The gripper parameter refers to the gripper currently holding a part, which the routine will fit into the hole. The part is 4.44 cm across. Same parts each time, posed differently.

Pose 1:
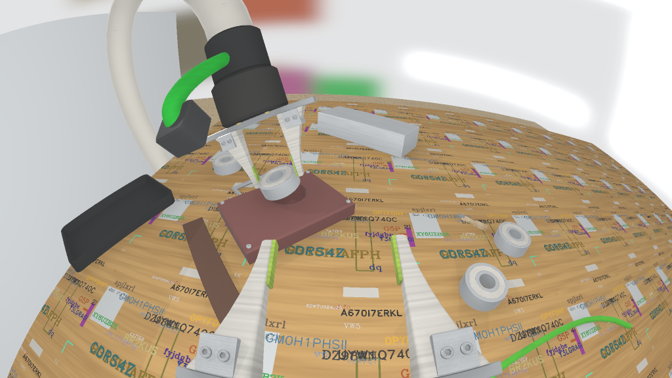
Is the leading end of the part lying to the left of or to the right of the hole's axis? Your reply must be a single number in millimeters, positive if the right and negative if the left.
-5.6

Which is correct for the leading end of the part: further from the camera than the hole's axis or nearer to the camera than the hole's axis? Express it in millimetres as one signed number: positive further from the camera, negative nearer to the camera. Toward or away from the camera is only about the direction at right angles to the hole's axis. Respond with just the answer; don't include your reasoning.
-2.4

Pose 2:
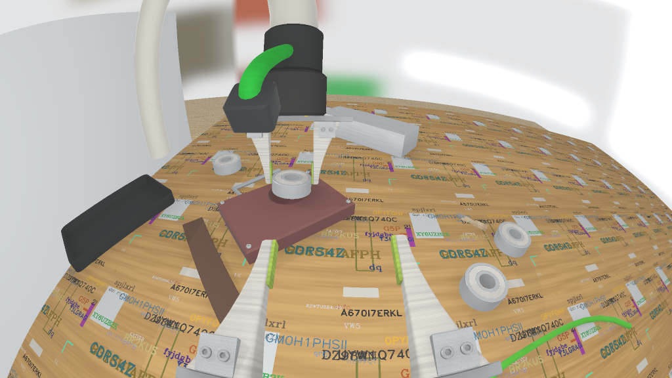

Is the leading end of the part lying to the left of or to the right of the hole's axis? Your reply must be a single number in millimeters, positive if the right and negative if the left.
5.0

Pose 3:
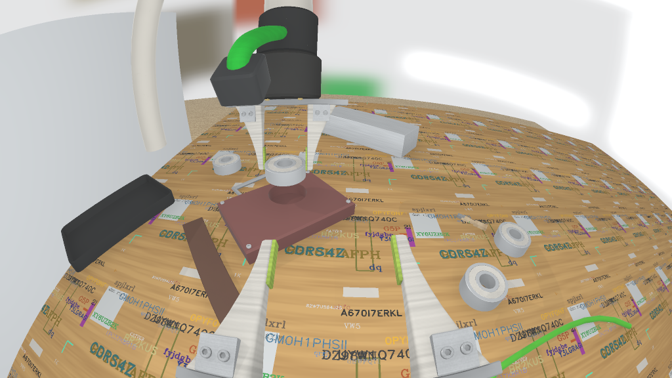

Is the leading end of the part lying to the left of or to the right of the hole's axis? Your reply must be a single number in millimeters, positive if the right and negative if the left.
0.0

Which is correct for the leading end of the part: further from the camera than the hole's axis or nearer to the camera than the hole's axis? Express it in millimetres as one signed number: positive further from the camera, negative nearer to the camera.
0.0

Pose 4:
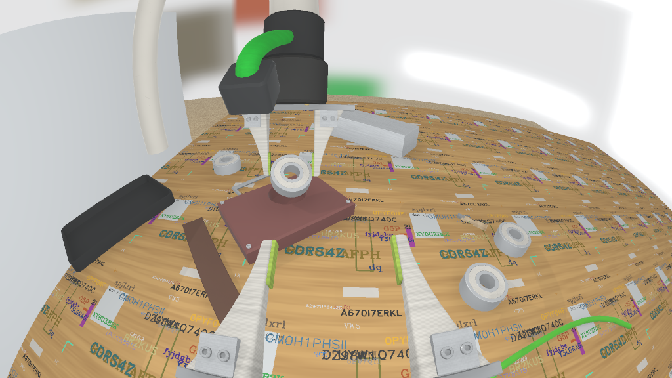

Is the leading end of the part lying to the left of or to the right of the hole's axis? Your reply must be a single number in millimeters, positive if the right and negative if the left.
4.9

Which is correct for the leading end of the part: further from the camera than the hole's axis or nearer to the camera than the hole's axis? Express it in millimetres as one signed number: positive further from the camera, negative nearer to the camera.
-1.7

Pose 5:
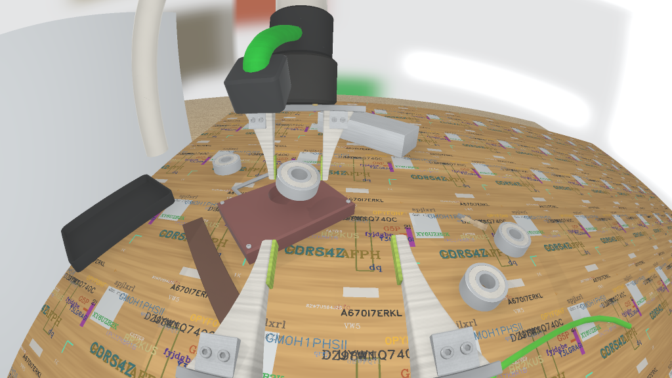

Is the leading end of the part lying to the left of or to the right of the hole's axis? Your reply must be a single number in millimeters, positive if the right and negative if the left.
10.9

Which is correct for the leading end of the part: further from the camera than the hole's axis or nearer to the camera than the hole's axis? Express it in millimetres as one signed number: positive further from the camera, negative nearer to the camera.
-18.7

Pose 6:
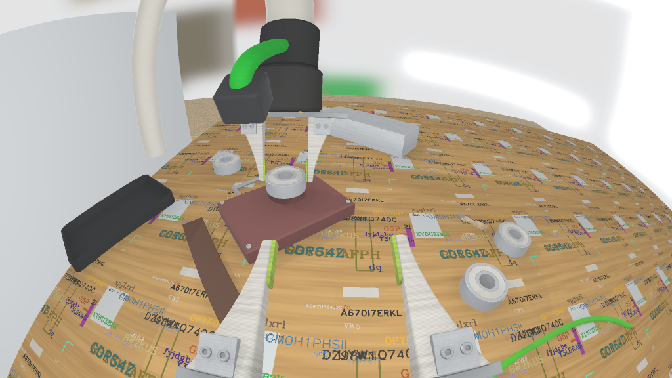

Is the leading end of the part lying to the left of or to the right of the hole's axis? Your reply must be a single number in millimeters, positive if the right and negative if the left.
-0.7

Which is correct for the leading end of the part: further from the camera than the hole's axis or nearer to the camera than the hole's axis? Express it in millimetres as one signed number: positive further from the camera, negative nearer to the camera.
-3.8

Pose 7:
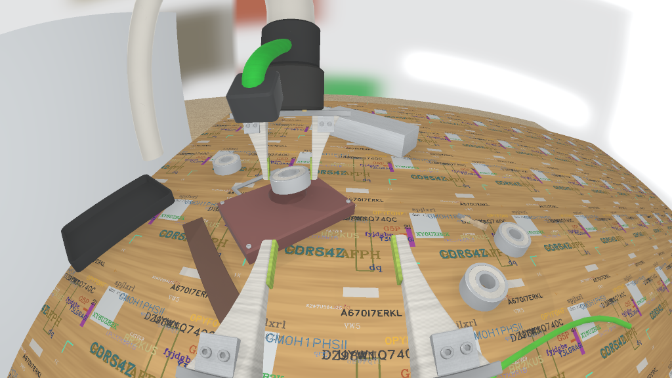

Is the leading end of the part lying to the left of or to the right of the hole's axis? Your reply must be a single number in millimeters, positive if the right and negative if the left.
5.5

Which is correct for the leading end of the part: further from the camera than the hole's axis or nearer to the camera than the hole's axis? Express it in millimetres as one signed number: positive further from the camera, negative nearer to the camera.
-1.4

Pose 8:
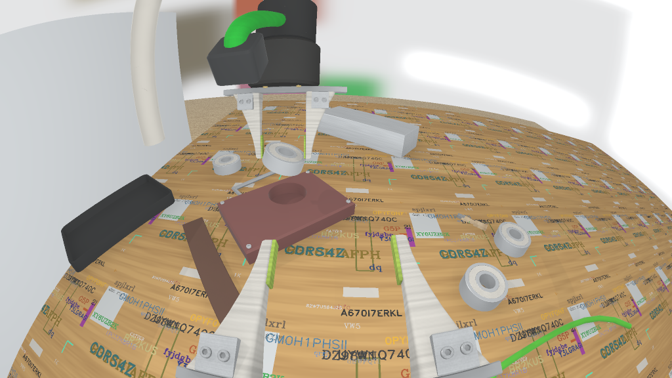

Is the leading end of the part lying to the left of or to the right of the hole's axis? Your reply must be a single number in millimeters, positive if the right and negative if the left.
-3.0

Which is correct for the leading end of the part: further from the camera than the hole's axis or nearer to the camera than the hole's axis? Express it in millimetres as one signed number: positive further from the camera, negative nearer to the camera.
1.7
